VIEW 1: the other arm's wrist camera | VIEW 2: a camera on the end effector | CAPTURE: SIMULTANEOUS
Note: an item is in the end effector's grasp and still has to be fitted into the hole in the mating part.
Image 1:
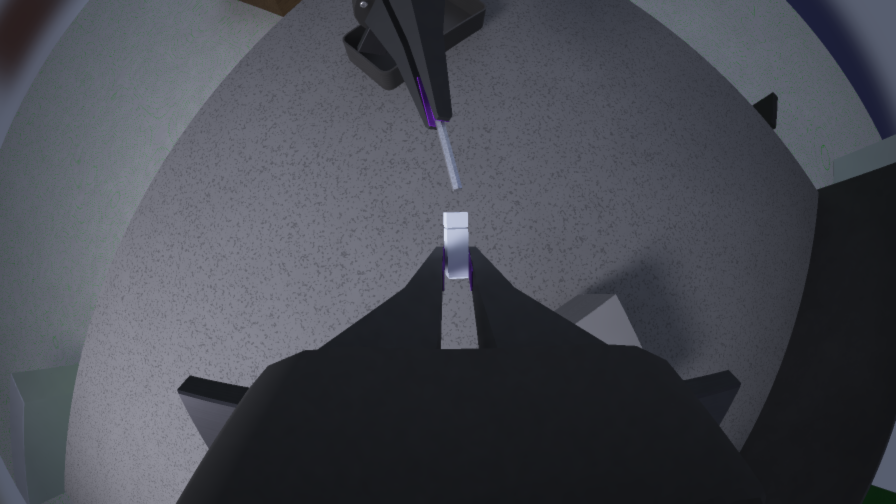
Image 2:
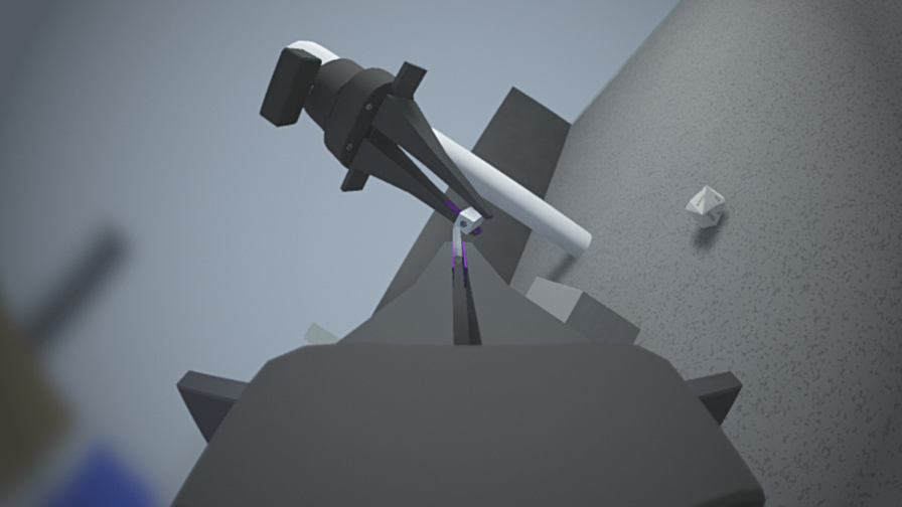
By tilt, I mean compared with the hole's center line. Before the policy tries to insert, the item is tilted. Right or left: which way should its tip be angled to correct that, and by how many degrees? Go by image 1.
Left, 12 degrees
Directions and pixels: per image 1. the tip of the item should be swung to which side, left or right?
left
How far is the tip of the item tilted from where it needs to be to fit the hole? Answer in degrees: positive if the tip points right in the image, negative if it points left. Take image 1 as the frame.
+12°
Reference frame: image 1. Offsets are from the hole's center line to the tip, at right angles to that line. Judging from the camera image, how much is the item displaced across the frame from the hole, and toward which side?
1.3 mm toward the right
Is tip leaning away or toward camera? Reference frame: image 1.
toward
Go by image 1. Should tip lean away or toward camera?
away
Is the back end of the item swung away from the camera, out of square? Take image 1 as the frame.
Yes
